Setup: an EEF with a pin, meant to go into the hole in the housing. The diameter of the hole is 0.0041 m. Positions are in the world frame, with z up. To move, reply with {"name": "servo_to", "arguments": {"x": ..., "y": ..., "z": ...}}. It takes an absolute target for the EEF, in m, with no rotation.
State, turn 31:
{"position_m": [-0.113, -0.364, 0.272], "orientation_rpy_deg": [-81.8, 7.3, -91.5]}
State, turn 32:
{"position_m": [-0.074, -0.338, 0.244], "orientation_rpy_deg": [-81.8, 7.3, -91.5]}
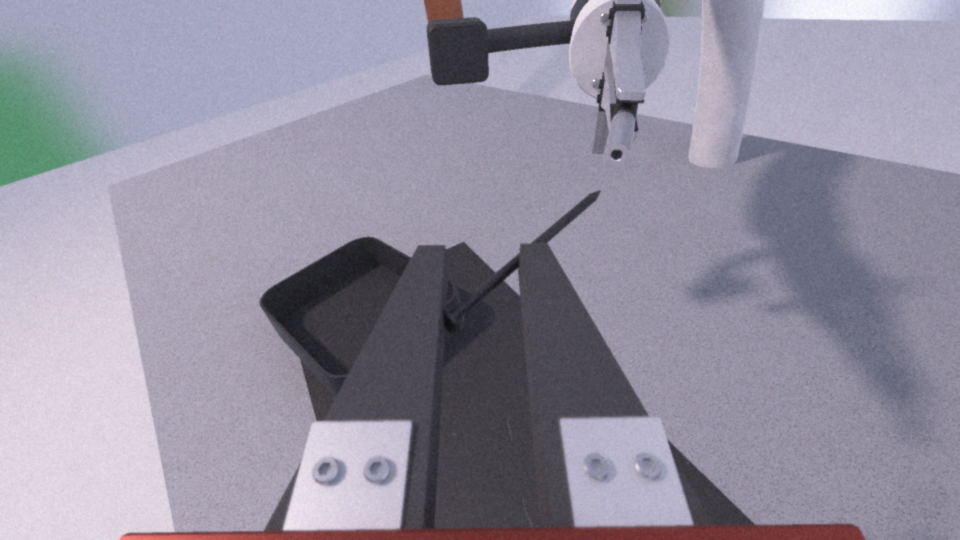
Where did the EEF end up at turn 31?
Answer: [-0.113, -0.364, 0.272]

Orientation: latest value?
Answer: [-81.8, 7.3, -91.5]

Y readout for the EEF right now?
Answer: -0.338 m

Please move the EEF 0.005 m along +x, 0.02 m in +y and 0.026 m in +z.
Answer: {"name": "servo_to", "arguments": {"x": -0.069, "y": -0.318, "z": 0.270}}
